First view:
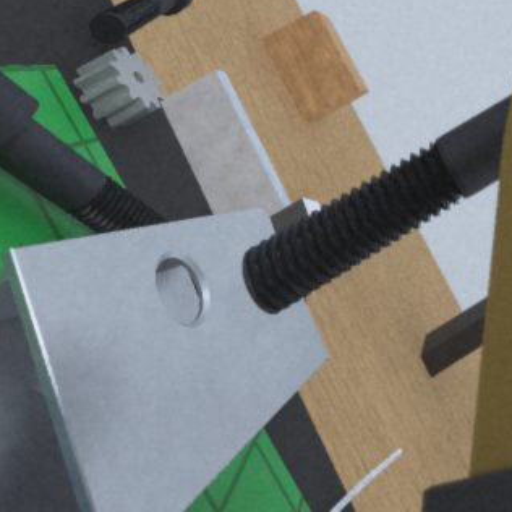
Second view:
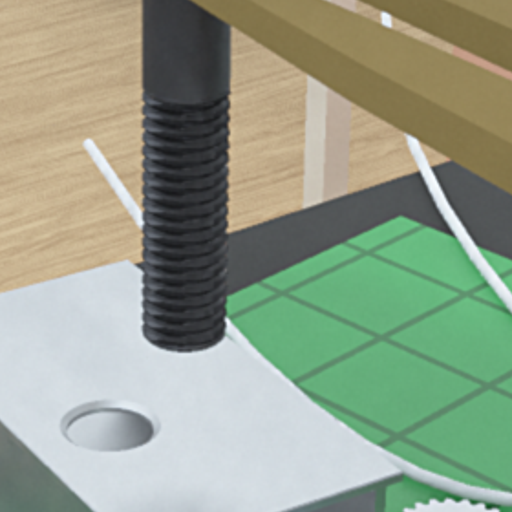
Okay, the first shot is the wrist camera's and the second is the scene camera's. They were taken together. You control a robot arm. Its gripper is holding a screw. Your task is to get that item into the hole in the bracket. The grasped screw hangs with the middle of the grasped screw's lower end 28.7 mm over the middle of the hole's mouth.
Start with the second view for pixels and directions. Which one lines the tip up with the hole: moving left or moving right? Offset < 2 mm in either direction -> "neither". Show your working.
Tip at [184, 333], hole at [110, 425]
Gap along the axis ≈ 28.7 mm
Pushed straight in, it lands at [183, 440]
Its miss has a component of 73.1 px right
Scale that way ≈ 4.23 px/mm
Offset = 73.1 / 4.23 = 17.3 mm
Answer: left
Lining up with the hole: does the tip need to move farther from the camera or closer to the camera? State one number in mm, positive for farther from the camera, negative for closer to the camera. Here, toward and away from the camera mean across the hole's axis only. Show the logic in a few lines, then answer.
The second view: tip at [184, 333], hole at [110, 425]
The first view: tip at [262, 281], hole at [184, 287]
Let g be the gap along the axis, d the offset away from the second view's camera, and s the offset to the right in the second view
s ≈ 17.3 mm
In the second view it looks 20.8 mm out along the axis: 0.86 g + 0.51 d - 0.01 s = 20.8
In the first view it looks 9.6 mm across the axis (down is positive): 0.6 d + 0.8 s = 9.6
Solving: g = 28.6 mm, d = -7.1 mm
Answer: +7.1
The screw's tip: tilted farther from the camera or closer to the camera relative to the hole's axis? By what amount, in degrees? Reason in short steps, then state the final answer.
Tip at [184, 333]
50 mm back along its center line: [185, 133]
If it were straight, that would be at [185, 133]
The difference has a component of 0.0 px closer to the camera
At about 1.82 px/mm, that's 0.0 / 1.82 = 0.0 mm
Its rear end leans asin(0.0 / 50) = 0° that way
Answer: 0°
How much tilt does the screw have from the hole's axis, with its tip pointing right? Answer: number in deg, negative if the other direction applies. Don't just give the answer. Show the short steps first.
Tip at [184, 333]
50 mm back along its center line: [185, 133]
If it were straight, that would be at [185, 133]
The difference has a component of 0.0 px left
At about 4.56 px/mm, that's 0.0 / 4.56 = 0.0 mm
Its rear end leans asin(0.0 / 50) = 0° that way
Answer: 0
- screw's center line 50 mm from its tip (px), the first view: [418, 188]
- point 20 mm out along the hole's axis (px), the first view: [243, 252]
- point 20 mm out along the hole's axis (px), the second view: [109, 351]
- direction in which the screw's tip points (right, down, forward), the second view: [0.01, 0.89, 0.45]
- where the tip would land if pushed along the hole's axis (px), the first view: [167, 338]
